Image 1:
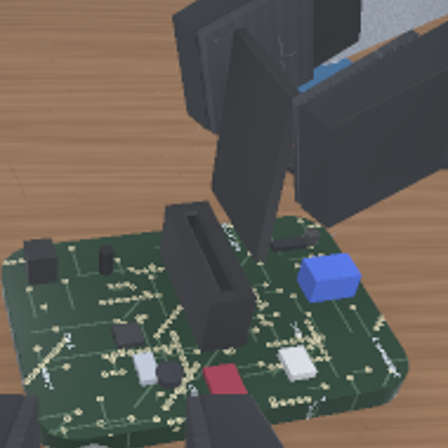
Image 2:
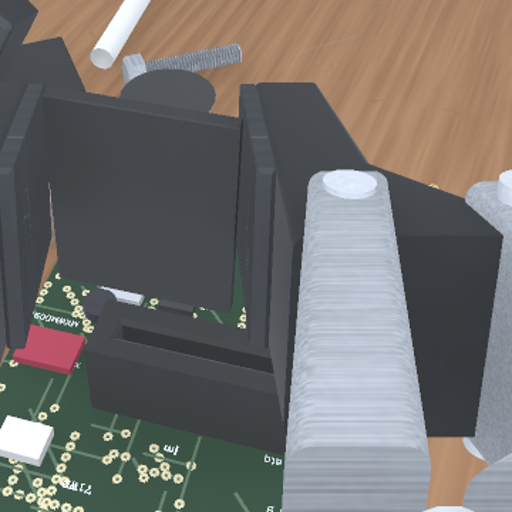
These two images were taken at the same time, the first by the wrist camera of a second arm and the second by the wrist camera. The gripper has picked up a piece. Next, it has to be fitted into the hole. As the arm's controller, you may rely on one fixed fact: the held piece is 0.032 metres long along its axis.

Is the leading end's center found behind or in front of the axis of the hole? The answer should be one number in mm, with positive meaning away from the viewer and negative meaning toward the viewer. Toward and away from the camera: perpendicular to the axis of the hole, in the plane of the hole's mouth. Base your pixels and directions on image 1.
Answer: -5.6

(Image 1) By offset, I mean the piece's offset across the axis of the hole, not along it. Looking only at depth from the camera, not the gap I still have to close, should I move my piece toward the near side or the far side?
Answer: Toward the far side.

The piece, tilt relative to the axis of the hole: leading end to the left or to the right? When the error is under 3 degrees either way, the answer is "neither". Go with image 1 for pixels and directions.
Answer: neither

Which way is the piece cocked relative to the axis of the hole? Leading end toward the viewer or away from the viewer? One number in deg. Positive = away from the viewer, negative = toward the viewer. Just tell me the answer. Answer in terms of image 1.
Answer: -2.1

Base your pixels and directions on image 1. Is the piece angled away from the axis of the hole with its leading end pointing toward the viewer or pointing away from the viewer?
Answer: Toward

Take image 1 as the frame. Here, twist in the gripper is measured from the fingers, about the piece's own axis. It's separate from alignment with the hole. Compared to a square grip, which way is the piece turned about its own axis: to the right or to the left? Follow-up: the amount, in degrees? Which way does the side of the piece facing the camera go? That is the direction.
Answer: 15.2 degrees left

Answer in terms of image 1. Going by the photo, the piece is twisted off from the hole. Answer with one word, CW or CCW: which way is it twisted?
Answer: CCW

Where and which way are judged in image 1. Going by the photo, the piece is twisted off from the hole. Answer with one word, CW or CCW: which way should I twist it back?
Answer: CW
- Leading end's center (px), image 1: [236, 223]
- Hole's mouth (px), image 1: [208, 249]
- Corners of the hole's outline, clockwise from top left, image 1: [186, 213], [197, 212], [233, 287], [221, 289]
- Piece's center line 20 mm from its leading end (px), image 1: [254, 127]
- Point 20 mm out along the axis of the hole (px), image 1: [223, 166]
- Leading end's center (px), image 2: [145, 290]
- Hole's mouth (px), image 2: [199, 346]
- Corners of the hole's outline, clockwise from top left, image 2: [121, 322], [285, 358], [281, 372], [116, 335]
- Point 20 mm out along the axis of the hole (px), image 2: [196, 248]
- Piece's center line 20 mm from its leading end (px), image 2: [142, 182]
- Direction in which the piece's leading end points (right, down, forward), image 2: [0.00, 0.80, 0.60]
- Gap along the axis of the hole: 11.7 mm
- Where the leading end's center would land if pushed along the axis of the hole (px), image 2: [149, 345]
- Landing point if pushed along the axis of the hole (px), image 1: [227, 270]

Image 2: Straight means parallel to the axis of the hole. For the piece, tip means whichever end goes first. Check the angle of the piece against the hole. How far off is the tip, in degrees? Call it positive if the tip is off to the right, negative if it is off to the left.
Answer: -2.0°

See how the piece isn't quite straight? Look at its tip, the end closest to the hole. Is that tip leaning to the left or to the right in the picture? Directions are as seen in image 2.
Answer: Left

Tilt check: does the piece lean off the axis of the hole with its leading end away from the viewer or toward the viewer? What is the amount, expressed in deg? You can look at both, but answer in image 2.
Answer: 1.0 degrees away
